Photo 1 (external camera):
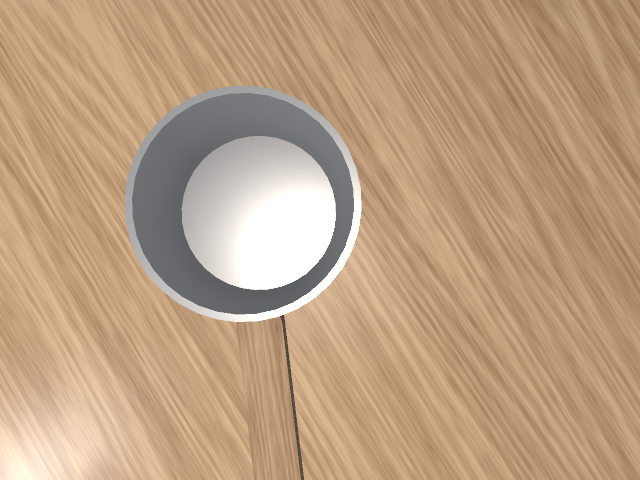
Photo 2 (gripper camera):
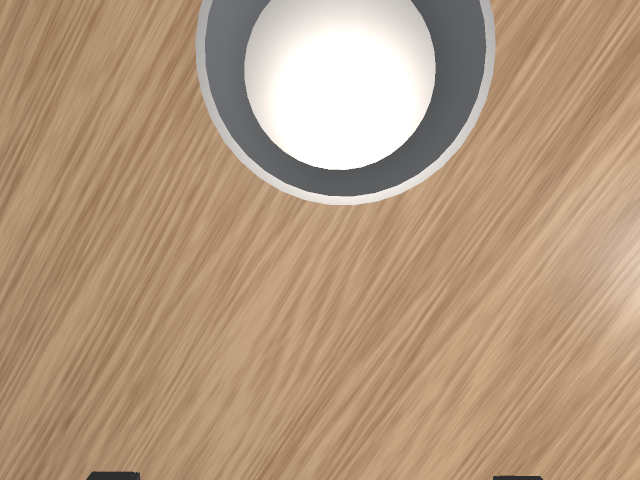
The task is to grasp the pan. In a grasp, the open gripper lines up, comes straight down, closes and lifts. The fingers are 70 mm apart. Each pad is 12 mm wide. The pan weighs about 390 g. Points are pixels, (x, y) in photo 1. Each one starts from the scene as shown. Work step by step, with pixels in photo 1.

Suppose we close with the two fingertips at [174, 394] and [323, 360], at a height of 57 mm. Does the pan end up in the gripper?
Way in: clear.
Between the pads: nothing. They close 7 mm short of it.
Answer: No

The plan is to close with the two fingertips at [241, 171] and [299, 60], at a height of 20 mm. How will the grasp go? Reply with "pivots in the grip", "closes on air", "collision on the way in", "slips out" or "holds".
Way in: clear.
The fingers overlap it by 35 mm from their tips.
Width at the pads: 12 mm
Once gripped, the pads press on it about 15° from head-on.
Weight: about 390 g
Center of mass: [255, 223], 59 mm horizontally from the middle of where it's gripped
That's more twist than the pads can resist.
Answer: pivots in the grip
